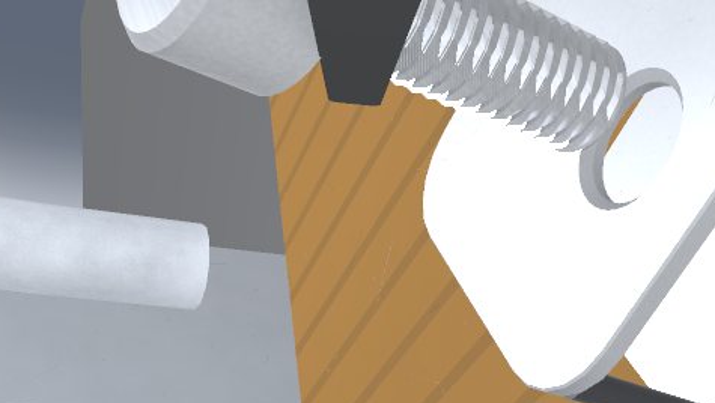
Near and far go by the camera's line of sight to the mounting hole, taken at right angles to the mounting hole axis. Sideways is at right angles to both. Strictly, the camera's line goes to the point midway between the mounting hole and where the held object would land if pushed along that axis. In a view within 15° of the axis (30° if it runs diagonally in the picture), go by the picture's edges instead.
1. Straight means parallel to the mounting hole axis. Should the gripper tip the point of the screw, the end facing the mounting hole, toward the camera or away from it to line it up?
Toward the camera

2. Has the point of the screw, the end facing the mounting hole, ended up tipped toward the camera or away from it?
Away from it

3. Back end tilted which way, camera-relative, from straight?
Toward the camera.

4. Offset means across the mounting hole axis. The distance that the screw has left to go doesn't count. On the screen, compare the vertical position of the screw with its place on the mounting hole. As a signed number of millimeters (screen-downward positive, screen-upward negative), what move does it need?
+2.4 mm

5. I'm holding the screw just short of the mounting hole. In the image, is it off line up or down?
up

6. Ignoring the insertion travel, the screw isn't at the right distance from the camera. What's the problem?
It's too far from the camera.
